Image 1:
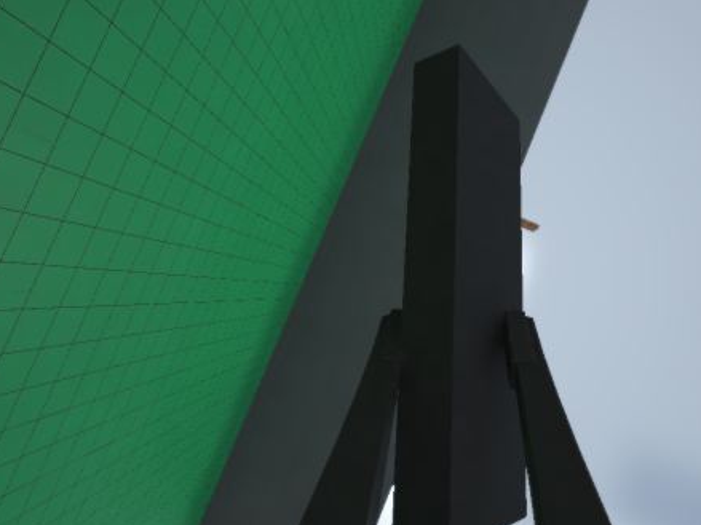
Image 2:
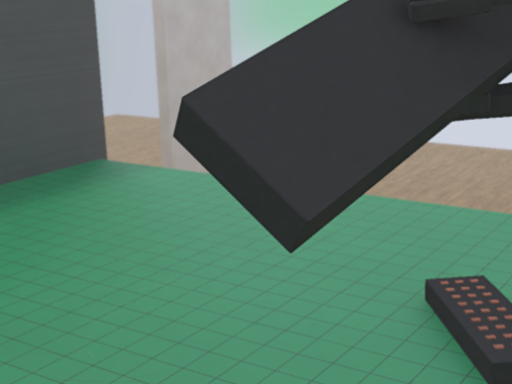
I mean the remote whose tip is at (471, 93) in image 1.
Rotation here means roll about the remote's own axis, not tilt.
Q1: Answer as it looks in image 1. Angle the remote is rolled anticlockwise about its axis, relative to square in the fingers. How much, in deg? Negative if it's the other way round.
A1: 30
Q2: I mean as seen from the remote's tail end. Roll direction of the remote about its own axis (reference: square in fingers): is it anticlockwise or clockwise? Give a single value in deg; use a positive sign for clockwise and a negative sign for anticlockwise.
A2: -30
